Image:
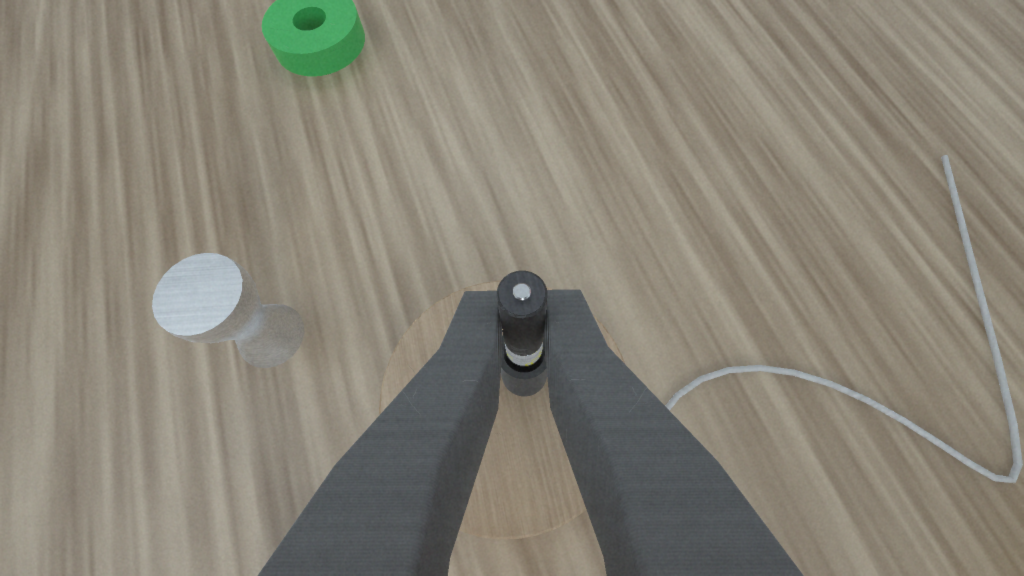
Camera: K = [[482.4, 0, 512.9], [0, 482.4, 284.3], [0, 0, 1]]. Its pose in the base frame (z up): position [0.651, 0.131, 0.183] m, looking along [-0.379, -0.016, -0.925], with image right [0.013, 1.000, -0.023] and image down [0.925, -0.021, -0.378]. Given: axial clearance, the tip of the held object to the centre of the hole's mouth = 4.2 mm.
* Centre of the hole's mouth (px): (524, 351)
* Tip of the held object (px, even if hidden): (524, 348)
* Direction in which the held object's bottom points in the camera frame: [0.03, 0.38, 0.93]
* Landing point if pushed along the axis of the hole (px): (524, 351)
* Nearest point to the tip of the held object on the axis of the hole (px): (524, 348)

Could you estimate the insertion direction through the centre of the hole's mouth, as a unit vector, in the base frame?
[0.00, 0.00, -1.00]

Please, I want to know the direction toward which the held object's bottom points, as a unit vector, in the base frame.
[0.00, 0.01, -1.00]

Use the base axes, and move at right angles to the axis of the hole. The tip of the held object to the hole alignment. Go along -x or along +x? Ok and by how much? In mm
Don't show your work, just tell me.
0.0 mm
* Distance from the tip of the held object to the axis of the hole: 0.0 mm
